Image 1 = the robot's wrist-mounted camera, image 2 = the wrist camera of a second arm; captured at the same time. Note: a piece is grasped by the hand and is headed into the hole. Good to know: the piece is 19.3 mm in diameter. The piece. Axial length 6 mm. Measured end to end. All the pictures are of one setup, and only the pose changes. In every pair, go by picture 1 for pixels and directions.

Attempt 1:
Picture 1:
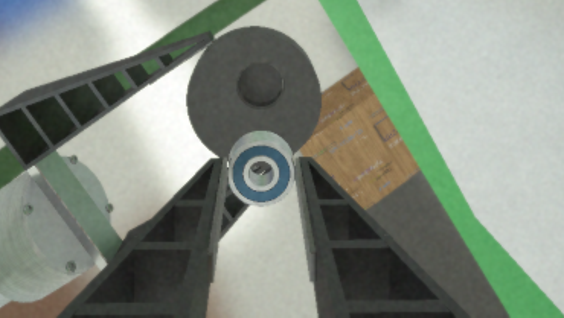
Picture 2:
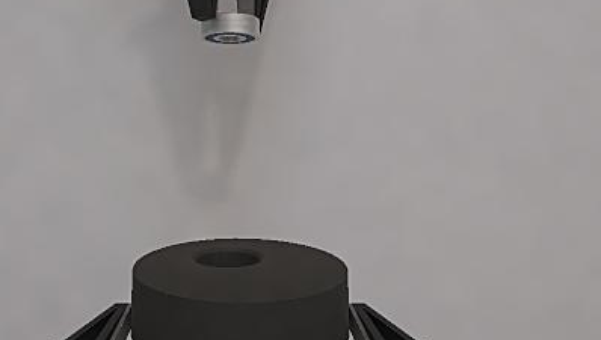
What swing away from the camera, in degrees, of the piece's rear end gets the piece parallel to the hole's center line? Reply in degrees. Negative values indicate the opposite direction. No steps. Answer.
0
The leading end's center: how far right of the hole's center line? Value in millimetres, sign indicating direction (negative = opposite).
0
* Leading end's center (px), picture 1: (261, 162)
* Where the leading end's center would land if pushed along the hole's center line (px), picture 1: (260, 85)

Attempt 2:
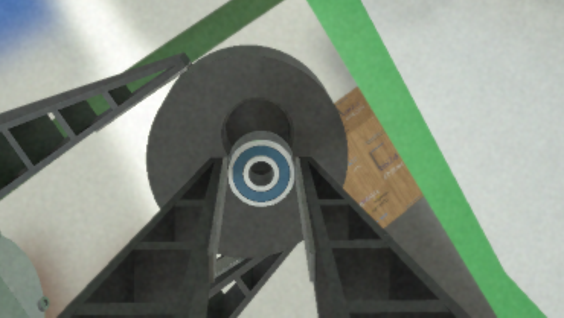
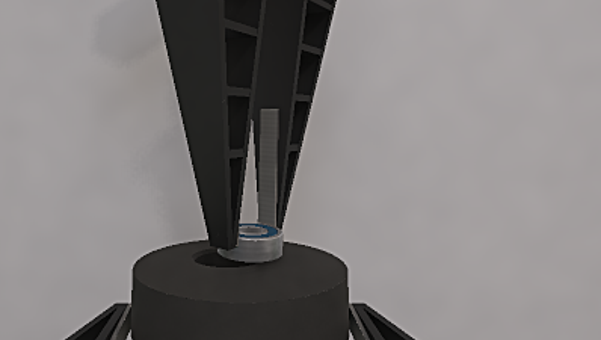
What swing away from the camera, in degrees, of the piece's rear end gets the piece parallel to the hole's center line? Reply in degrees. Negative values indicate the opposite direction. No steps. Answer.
-3
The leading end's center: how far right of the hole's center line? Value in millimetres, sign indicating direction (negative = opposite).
0
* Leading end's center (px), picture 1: (261, 162)
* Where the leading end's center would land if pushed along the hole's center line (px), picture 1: (260, 158)

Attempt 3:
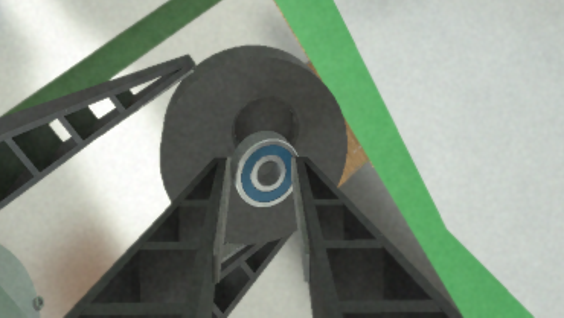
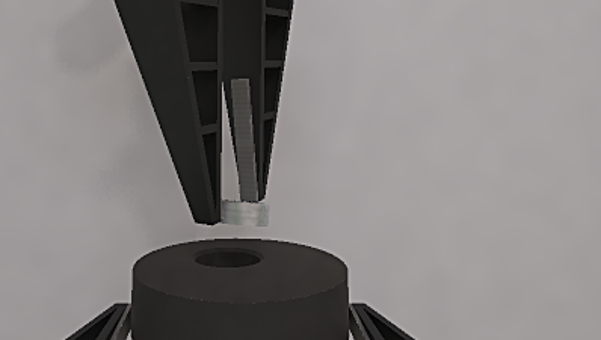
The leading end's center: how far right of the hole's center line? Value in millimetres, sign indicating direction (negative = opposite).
-4
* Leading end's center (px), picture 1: (262, 163)
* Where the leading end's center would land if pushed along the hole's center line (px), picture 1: (256, 145)
